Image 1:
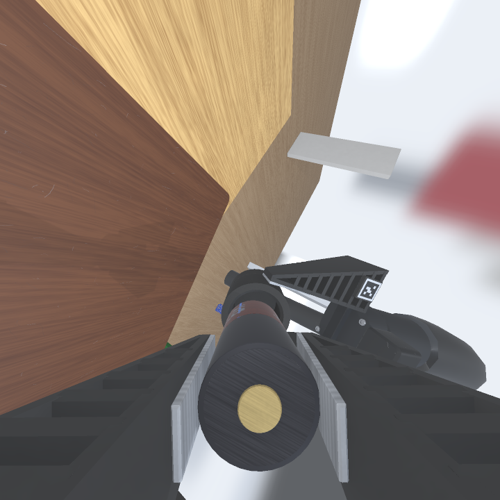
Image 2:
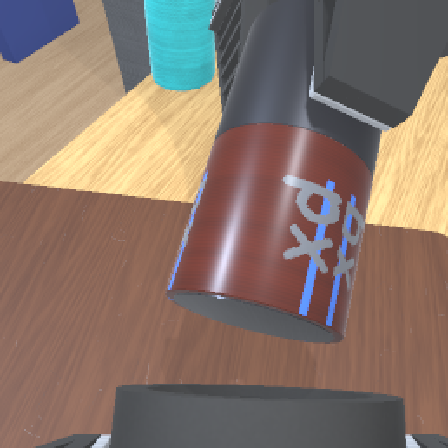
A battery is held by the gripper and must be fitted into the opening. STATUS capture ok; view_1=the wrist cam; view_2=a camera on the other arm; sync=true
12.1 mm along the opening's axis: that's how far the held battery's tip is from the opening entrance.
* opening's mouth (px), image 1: (255, 316)
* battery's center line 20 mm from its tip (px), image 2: (277, 221)
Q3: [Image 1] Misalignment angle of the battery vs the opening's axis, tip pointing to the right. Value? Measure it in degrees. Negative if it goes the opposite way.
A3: -2
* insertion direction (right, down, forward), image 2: [-0.04, 0.96, -0.27]
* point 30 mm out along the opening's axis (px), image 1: (256, 345)
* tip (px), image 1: (252, 327)
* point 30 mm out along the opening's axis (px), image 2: (264, 224)
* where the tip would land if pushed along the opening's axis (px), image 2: (250, 390)
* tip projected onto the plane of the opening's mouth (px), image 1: (252, 317)
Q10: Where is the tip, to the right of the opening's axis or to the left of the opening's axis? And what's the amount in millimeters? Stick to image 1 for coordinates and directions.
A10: 2 mm left
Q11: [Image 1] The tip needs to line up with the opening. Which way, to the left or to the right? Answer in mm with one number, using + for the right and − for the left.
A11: 2
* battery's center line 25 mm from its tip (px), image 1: (254, 345)
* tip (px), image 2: (252, 320)
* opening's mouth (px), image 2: (259, 390)
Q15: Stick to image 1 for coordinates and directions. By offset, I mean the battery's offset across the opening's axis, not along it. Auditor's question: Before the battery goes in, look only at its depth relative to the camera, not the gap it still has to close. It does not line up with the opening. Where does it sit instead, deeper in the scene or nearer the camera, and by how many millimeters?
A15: Deeper in the scene, 1 mm
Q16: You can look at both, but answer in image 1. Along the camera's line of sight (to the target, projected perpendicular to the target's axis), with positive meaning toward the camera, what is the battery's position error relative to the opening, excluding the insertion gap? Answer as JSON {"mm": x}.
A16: {"mm": -1}
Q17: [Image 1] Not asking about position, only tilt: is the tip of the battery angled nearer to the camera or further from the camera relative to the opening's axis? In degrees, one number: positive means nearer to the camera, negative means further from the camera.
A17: -12
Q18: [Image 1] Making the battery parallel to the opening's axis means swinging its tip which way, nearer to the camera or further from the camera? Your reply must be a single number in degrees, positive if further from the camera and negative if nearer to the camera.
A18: -12
